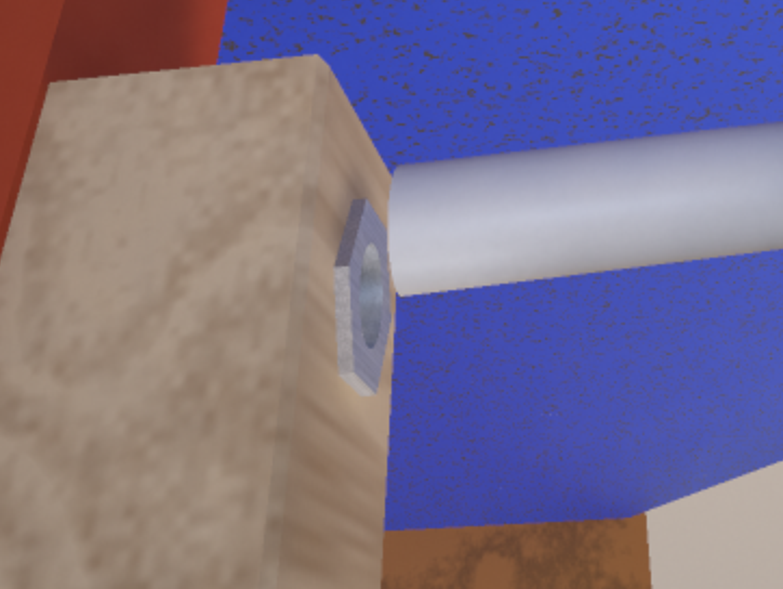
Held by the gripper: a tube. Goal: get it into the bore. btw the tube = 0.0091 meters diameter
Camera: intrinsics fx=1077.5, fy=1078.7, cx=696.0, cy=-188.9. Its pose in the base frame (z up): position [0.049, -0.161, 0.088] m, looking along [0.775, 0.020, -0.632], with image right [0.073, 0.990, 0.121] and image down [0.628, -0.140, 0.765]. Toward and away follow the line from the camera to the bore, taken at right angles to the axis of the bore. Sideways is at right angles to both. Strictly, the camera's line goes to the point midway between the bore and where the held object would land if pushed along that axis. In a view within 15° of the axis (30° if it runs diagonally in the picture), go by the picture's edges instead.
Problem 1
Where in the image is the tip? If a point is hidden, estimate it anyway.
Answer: [401, 229]

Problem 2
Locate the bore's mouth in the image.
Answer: [371, 295]

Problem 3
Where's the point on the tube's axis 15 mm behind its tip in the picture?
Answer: [604, 205]

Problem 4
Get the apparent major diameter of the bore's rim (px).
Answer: 105 px

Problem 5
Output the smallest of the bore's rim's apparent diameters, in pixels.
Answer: 23 px

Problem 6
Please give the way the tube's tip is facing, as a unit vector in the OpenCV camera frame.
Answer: [-0.99, 0.09, -0.08]

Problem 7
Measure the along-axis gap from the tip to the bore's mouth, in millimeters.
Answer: 9 mm

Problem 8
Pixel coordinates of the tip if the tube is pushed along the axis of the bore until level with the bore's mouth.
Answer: [276, 244]

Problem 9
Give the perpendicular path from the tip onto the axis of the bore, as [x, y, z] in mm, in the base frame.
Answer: [29.3, -2.3, -4.6]

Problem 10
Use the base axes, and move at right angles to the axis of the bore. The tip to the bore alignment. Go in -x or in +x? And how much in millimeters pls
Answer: +x, 29 mm

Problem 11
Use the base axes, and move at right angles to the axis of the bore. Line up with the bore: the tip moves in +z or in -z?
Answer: -z

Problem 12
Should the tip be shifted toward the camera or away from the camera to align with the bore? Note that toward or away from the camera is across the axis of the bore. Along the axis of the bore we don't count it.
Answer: away

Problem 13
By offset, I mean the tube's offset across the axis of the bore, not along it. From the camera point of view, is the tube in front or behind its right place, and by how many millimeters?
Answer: In front, 29 mm

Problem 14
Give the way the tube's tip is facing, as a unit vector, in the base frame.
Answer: [-0.08, -1.00, 0.00]

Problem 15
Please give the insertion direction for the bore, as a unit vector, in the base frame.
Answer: [-0.08, -1.00, 0.00]
